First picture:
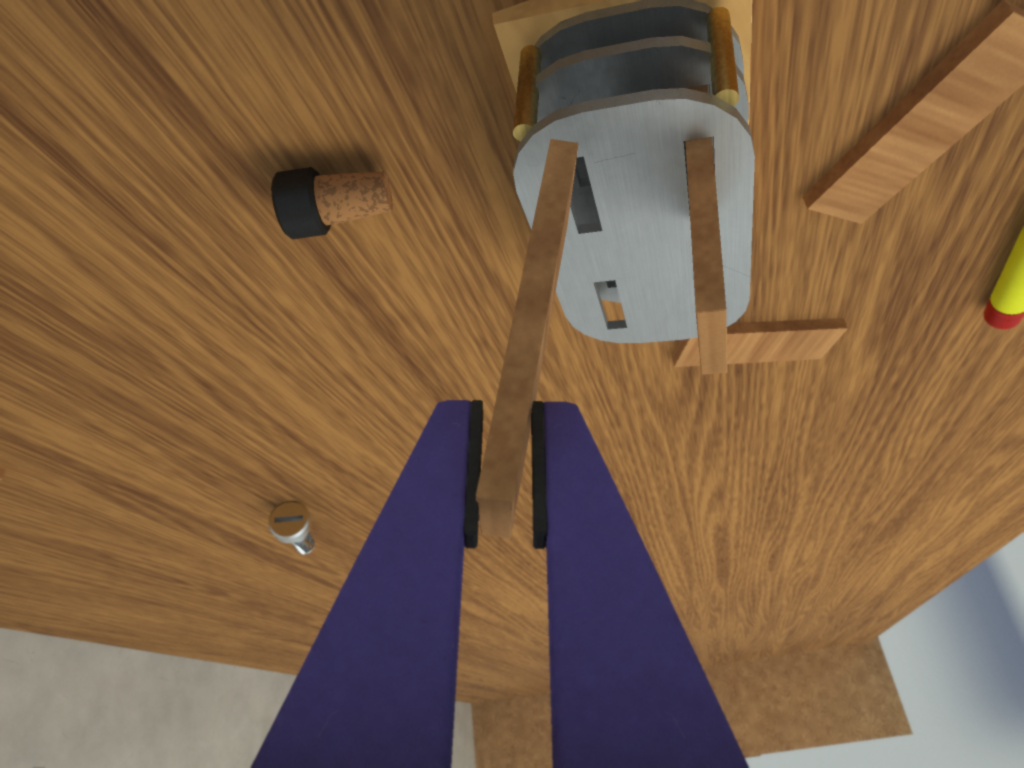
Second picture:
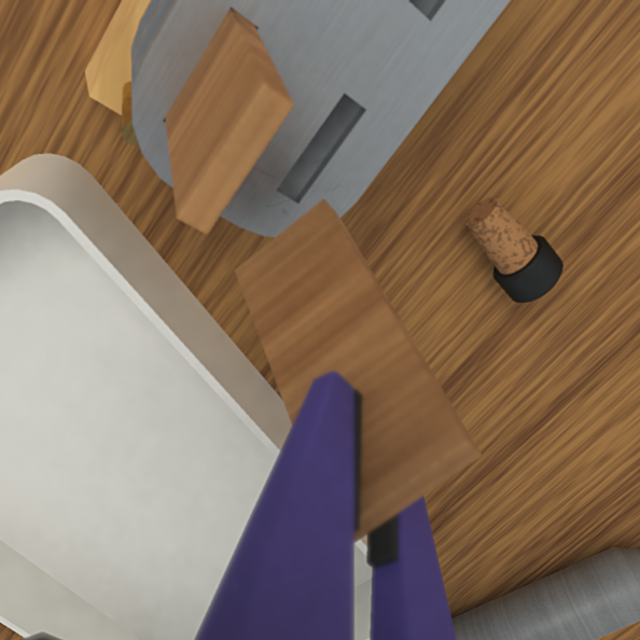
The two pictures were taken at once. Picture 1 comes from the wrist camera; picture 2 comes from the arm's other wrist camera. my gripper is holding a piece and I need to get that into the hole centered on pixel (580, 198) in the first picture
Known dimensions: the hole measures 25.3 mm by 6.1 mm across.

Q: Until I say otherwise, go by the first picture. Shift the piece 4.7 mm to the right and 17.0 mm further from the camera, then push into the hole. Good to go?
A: No. Tilt the piece's back end 6° to the right, pivoting on its leading end. Twist it 17° anticlockwise, as seen from its back end. Then make that move, and slide it straight in.
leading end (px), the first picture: (559, 184)
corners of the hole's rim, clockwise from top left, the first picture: (556, 160), (583, 156), (602, 231), (578, 234)
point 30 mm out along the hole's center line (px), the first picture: (577, 306)
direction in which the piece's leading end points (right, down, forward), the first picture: [0.17, -0.89, 0.42]
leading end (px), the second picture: (285, 241)
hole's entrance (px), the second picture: (320, 150)
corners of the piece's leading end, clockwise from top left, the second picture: (234, 269), (323, 197), (337, 214), (250, 283)
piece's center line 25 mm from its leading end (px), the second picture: (319, 312)
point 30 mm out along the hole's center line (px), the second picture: (353, 214)
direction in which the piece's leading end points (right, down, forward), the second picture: [-0.35, -0.68, 0.65]
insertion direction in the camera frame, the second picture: [-0.26, -0.64, 0.72]
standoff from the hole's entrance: 11.9 mm
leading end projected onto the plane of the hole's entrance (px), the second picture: (277, 216)
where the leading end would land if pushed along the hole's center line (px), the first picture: (562, 141)
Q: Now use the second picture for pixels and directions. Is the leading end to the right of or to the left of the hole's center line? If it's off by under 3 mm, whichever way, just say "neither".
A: left
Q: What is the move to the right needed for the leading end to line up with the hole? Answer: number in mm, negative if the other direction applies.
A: +14.4
